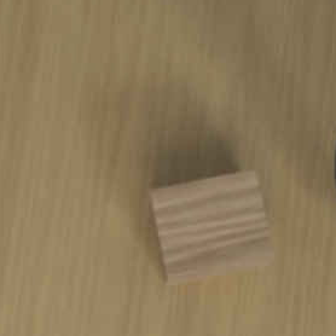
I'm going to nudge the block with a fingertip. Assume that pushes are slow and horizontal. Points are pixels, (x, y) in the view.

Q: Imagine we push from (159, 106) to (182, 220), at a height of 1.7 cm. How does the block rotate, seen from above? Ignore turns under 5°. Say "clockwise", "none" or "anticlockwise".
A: anticlockwise
